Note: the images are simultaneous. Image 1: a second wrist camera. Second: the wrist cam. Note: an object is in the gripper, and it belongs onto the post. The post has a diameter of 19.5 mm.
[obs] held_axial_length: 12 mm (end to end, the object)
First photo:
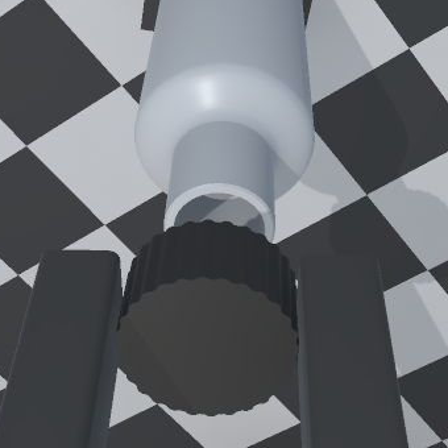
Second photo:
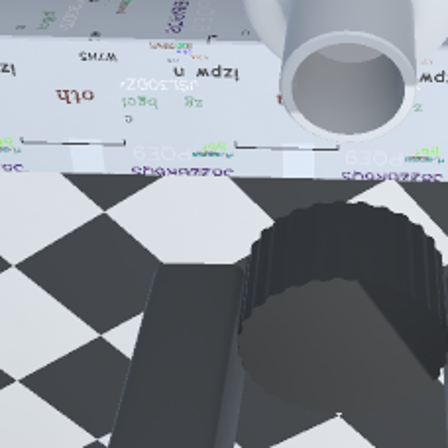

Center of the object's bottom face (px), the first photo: [211, 289]
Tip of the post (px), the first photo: [219, 229]
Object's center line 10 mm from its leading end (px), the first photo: [207, 338]
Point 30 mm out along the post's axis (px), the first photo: [212, 363]
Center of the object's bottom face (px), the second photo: [345, 271]
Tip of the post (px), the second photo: [348, 90]
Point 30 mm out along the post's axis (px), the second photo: [341, 239]
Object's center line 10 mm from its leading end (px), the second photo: [343, 335]
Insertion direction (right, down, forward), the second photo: [0.01, -0.55, 0.84]
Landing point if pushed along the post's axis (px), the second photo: [349, 145]
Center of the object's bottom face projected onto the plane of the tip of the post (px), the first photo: [218, 183]
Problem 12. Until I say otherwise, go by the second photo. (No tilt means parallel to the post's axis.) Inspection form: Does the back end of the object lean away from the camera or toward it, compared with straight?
The back end leans 3° away from the camera.
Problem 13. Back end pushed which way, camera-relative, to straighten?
Toward the camera.
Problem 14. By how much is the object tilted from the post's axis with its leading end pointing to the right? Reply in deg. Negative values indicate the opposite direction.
-1
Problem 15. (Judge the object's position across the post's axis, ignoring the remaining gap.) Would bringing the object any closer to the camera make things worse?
No
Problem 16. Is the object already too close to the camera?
No
